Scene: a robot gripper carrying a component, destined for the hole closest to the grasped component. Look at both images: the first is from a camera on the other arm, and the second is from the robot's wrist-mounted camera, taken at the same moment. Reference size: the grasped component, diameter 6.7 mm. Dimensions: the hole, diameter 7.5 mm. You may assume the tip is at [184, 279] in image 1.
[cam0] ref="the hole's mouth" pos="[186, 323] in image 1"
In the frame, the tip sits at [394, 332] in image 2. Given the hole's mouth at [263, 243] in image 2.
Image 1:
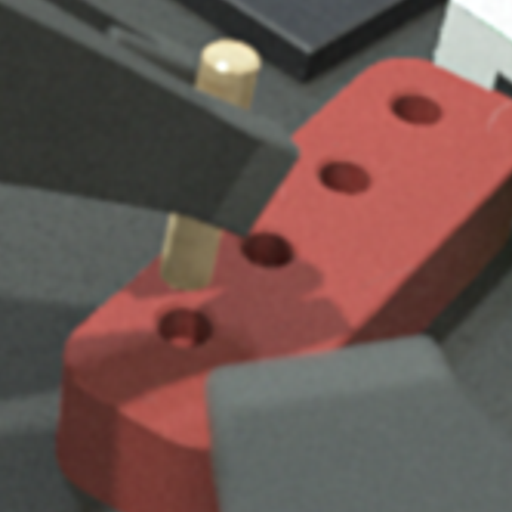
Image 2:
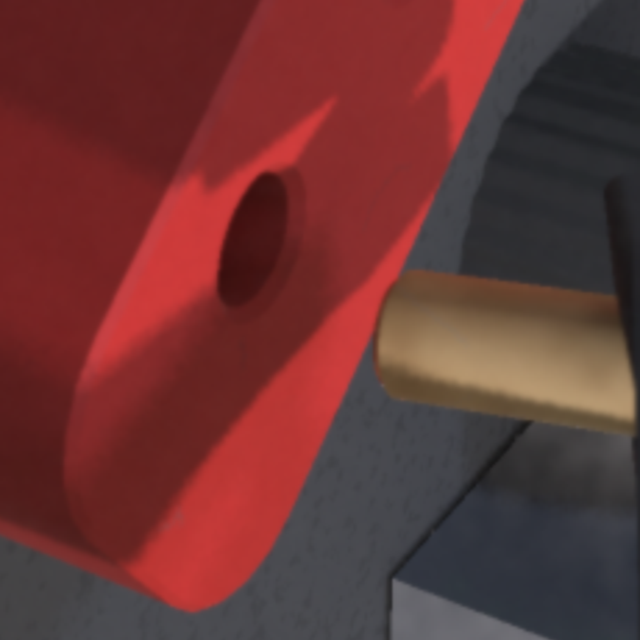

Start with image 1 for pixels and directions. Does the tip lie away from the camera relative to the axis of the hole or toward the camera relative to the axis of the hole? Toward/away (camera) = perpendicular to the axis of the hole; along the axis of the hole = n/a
toward
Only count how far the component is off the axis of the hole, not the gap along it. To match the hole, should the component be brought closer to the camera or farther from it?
Farther
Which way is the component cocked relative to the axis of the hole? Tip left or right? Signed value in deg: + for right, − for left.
-3
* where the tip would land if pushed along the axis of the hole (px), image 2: [244, 282]
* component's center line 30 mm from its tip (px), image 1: [231, 56]
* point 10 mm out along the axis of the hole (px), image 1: [195, 264]
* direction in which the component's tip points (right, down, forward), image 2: [-0.89, -0.10, 0.45]
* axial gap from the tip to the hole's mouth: 9.1 mm
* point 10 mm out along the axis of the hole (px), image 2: [428, 297]
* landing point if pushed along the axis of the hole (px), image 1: [176, 332]
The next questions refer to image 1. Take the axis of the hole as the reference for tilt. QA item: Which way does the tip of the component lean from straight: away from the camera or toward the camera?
The tip leans 9° toward the camera.
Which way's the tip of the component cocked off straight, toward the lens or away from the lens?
Toward
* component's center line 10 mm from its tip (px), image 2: [580, 359]
